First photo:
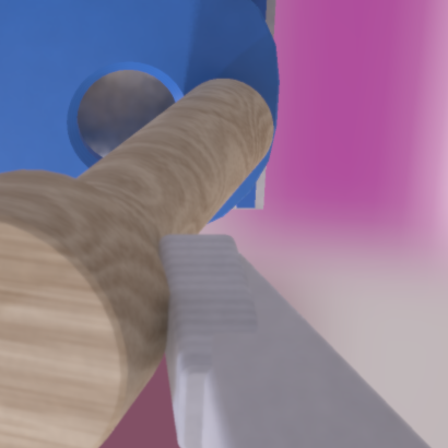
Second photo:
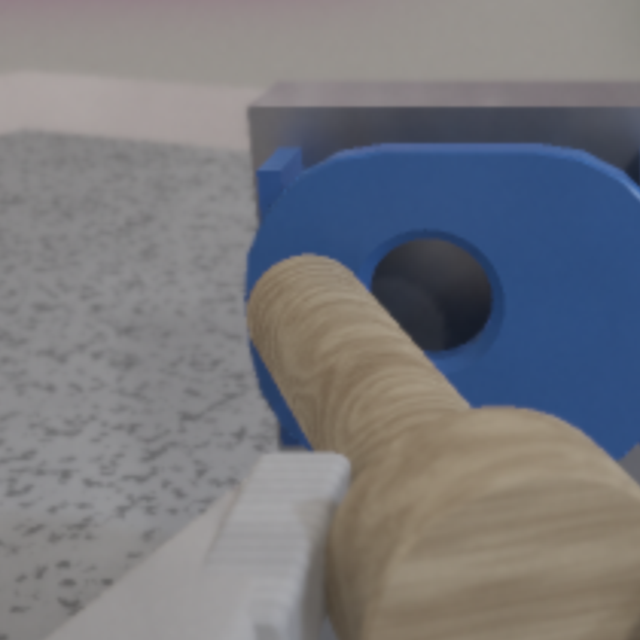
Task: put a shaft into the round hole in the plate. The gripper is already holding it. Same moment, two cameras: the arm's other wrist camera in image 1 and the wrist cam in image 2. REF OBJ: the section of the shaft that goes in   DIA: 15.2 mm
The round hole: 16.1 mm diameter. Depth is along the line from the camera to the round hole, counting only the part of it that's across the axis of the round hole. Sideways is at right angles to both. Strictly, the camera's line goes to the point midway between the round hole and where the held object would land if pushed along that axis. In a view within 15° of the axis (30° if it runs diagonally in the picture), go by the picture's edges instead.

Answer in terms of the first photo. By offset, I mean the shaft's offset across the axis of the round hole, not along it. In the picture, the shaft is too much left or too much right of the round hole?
Too much right
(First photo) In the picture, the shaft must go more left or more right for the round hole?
More left
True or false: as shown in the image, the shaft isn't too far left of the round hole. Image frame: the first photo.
True
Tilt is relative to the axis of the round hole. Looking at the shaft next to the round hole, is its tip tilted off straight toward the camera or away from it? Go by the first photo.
Its tip is tilted off away from the camera.
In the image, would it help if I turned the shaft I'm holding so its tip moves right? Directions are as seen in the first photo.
No
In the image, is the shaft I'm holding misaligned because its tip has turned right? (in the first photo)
Yes
